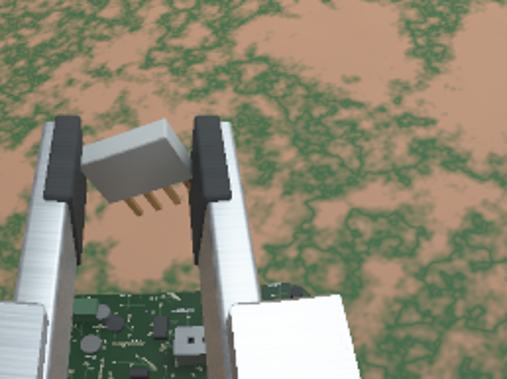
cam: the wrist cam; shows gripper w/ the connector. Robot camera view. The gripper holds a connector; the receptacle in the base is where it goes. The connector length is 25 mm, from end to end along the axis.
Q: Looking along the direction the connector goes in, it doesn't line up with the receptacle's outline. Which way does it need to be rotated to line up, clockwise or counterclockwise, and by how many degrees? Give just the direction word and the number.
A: clockwise 4.9
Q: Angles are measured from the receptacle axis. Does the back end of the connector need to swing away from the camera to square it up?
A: No
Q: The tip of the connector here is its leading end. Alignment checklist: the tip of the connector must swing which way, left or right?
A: left
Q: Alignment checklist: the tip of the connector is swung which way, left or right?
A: right
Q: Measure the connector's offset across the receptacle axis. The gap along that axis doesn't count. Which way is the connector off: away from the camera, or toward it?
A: away
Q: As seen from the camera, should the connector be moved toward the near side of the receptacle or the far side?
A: near
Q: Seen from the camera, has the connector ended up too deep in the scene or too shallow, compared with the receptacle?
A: Too deep
